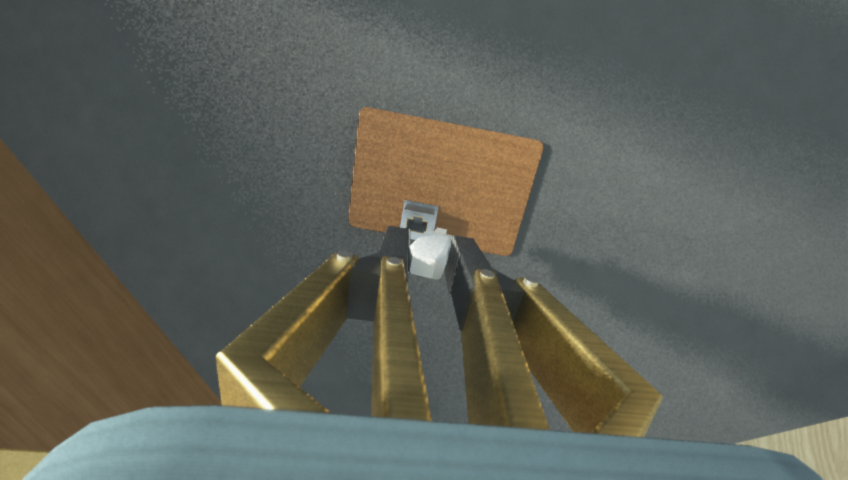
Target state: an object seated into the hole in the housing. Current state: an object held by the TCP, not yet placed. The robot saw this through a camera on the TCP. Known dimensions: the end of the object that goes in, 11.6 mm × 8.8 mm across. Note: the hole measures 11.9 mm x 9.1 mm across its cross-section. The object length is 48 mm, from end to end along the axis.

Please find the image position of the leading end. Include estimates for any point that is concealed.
[440, 239]
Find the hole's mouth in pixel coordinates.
[416, 226]
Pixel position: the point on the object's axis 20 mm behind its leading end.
[434, 248]
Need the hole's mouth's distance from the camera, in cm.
17.8 cm
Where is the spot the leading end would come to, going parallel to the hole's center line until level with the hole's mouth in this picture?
[440, 225]
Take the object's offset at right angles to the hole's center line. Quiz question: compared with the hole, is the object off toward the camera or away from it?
Toward it
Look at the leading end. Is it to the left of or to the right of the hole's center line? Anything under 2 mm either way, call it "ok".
Right
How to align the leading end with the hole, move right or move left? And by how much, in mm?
13.8 mm left
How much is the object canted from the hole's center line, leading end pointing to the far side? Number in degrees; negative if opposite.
5
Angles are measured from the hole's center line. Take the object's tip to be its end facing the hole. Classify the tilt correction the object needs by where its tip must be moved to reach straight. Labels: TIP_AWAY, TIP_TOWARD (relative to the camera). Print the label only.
TIP_TOWARD
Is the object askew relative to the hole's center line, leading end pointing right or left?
Right
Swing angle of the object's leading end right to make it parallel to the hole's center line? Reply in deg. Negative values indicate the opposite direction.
-8
